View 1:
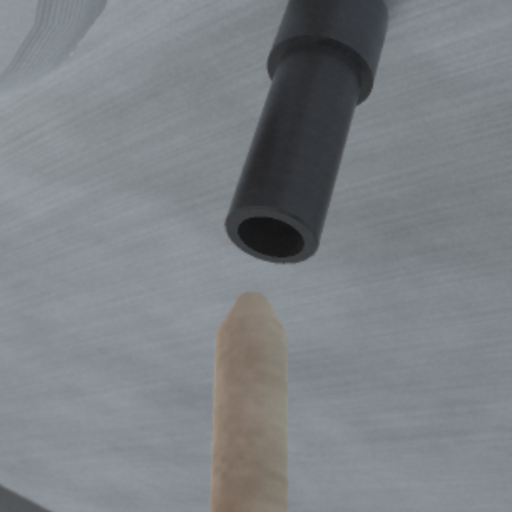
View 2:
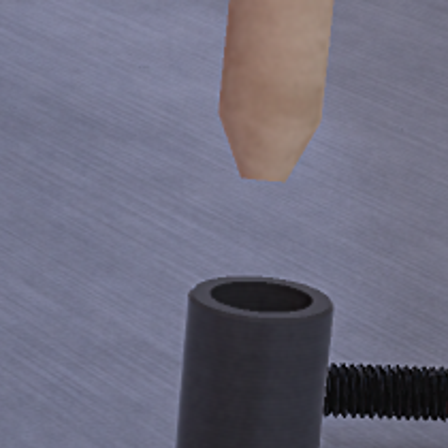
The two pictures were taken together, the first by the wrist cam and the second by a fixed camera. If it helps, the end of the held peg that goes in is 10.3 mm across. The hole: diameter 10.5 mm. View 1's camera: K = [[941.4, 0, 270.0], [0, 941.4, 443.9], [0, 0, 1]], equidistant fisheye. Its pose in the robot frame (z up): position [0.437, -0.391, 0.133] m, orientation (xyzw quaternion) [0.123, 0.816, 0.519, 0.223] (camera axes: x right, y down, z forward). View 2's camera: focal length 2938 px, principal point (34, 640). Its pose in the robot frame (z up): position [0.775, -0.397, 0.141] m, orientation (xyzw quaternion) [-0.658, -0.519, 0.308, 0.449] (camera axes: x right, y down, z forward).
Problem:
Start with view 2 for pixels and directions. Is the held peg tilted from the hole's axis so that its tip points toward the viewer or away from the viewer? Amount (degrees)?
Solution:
Toward, 13°

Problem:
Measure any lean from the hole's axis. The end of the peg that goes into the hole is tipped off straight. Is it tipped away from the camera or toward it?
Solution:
toward

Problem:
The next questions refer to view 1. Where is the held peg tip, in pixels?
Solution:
(252, 299)

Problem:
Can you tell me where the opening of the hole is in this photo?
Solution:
(270, 237)

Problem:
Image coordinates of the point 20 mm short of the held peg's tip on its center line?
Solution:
(250, 425)

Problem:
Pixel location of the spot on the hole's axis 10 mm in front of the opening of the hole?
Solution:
(254, 291)

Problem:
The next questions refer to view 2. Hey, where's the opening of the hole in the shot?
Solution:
(261, 296)

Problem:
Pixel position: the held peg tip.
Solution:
(263, 179)

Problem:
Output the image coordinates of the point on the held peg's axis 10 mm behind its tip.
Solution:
(273, 78)

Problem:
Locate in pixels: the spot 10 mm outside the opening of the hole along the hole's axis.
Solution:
(270, 200)

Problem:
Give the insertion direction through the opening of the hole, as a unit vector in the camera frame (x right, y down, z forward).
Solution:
[-0.06, 0.91, 0.41]

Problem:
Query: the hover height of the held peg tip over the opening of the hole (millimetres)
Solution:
12 mm

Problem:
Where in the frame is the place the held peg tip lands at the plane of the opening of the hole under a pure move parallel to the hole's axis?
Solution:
(252, 295)

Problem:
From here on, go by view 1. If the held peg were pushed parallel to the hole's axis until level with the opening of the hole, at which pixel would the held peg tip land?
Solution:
(271, 234)
